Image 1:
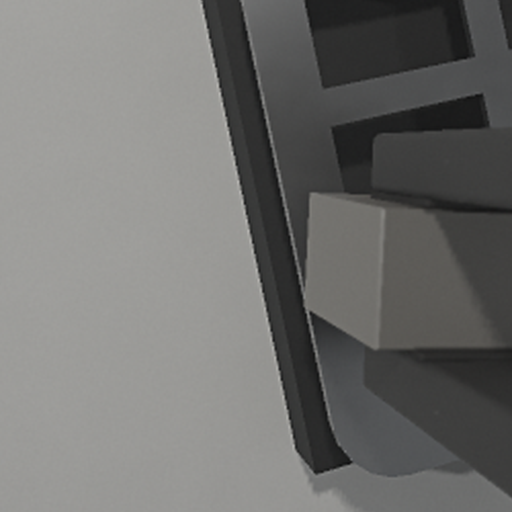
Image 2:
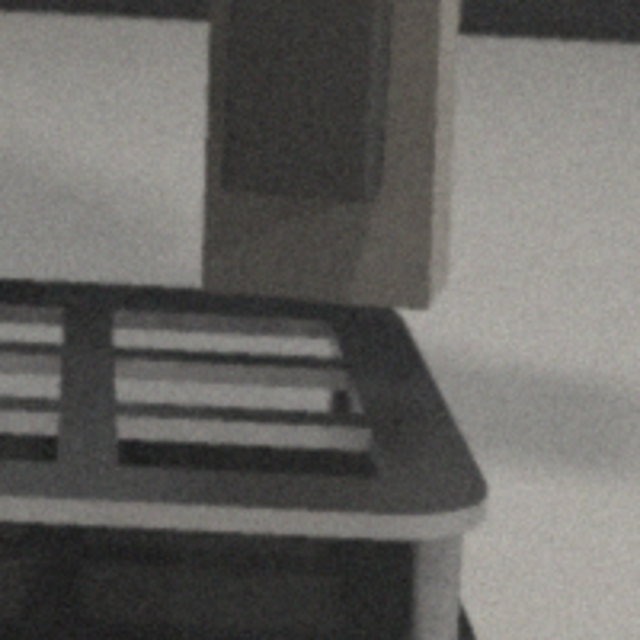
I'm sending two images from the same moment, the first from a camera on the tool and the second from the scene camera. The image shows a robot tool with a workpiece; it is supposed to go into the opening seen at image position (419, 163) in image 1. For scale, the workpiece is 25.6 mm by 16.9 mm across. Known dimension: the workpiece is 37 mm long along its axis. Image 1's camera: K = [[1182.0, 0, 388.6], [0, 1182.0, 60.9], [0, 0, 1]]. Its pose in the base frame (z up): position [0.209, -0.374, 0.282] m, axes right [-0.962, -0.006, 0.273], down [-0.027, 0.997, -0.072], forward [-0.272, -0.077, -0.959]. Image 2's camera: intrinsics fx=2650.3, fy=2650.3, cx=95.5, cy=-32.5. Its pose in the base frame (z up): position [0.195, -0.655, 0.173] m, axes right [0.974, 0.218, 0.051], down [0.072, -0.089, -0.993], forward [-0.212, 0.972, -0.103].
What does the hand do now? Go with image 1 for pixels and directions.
Twist the workpiece 14.9° counterclockwise, as seen from its back end. Move the workpiece 14 mm up in the image and 6 mm away from the camera. Then slide it straight in.
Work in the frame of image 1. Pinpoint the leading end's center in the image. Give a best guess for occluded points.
(388, 251)
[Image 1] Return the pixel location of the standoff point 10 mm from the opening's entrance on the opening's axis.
(439, 163)
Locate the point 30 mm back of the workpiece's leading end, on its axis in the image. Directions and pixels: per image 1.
(458, 273)
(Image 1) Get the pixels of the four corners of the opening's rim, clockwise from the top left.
(330, 126), (483, 92), (505, 198), (353, 236)
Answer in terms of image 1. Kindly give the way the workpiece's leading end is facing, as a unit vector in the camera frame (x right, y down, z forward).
[-0.30, 0.06, 0.95]
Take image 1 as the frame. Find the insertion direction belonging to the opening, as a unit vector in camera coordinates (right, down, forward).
[-0.27, 0.07, 0.96]
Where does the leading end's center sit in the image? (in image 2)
(326, 288)
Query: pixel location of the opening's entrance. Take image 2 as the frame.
(235, 385)
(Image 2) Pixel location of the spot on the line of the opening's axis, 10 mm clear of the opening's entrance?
(241, 296)
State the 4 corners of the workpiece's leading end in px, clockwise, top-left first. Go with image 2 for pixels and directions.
(200, 293), (231, 266), (448, 282), (429, 311)
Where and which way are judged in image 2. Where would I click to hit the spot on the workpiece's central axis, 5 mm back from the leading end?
(328, 244)
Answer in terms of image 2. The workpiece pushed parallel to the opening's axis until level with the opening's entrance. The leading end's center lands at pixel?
(322, 364)
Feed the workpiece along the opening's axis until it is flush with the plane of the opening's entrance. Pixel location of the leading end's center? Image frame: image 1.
(373, 246)
